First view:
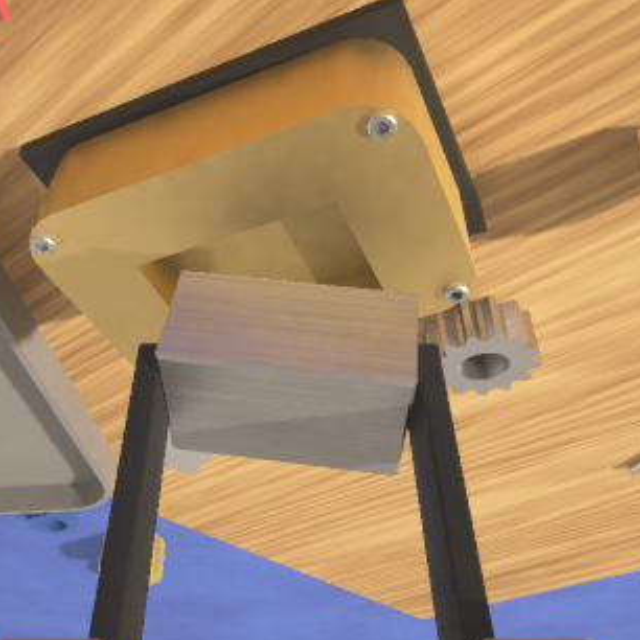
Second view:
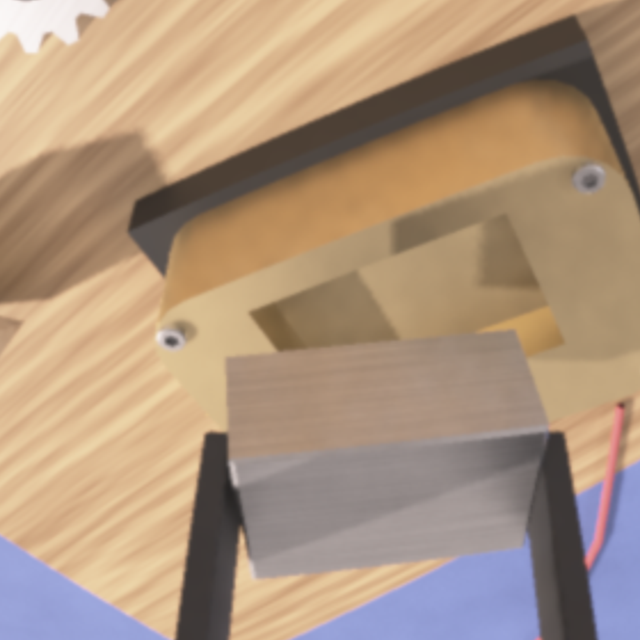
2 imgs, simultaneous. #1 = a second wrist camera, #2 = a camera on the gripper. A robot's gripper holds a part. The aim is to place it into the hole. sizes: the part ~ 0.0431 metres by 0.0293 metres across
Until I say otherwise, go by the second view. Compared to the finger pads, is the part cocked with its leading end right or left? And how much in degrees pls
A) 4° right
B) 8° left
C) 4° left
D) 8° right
B
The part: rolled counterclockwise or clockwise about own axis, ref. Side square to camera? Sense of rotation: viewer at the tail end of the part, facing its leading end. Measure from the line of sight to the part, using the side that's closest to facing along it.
Clockwise
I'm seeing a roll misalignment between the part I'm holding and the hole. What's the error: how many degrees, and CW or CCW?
25° CW
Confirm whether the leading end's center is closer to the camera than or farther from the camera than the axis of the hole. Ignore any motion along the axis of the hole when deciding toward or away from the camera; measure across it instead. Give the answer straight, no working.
Farther
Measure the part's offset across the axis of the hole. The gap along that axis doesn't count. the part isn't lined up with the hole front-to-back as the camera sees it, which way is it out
back, away from the camera
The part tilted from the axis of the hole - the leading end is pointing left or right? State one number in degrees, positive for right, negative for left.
-6
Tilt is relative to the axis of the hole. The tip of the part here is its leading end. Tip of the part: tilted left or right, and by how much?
Left by 6°
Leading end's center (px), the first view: (297, 330)
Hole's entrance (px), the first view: (265, 285)
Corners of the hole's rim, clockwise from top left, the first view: (135, 266), (336, 201), (390, 303), (207, 353)
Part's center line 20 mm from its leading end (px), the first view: (283, 418)
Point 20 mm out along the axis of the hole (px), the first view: (259, 360)
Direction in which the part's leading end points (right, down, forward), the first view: [0.14, -0.70, 0.70]
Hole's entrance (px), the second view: (411, 328)
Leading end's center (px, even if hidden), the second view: (372, 407)
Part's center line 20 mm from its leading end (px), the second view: (391, 509)
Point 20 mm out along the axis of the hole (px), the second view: (420, 419)
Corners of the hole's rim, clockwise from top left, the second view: (247, 312), (506, 212), (565, 343), (332, 423)
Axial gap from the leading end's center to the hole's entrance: 14.8 mm
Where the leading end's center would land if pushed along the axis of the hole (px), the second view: (369, 342)
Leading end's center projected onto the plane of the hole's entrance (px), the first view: (298, 276)
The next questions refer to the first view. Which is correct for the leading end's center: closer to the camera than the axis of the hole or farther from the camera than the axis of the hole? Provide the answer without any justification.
Closer
